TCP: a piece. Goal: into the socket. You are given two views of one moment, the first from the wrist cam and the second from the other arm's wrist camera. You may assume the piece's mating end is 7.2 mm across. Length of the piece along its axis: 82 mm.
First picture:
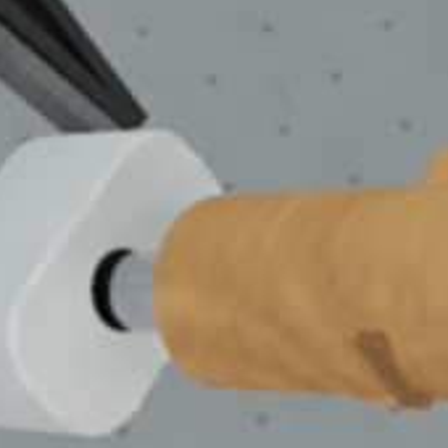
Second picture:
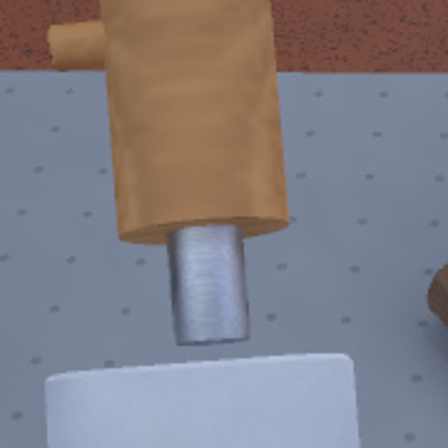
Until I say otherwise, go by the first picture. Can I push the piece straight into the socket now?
Yes. It's lined up and straight, so push it straight in.
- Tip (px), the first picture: [140, 292]
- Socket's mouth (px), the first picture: [123, 290]
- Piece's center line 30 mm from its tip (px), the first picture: [402, 292]
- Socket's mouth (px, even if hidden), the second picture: [213, 366]
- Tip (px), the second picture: [213, 342]
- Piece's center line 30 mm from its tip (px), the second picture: [187, 29]
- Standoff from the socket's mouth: 2.3 mm
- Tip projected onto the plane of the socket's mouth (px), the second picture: [214, 366]
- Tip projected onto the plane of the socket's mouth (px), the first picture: [123, 291]
